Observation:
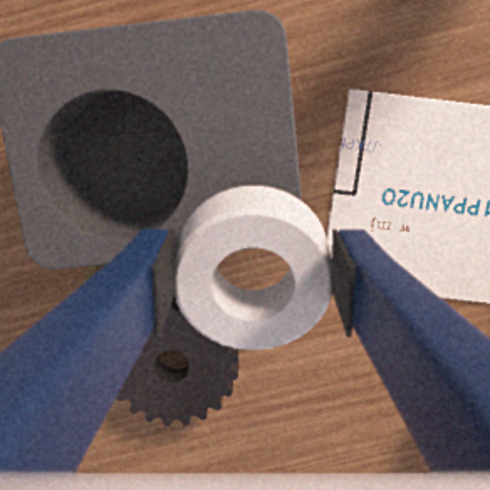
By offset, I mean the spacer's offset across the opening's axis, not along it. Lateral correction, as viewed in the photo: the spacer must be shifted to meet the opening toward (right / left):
Left

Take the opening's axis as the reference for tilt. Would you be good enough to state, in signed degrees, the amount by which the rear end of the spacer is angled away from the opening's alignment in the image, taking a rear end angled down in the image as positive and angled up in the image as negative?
+12°

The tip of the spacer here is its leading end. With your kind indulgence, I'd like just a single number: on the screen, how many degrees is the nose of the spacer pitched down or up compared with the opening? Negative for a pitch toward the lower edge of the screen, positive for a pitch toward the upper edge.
+12°

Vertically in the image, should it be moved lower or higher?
Higher
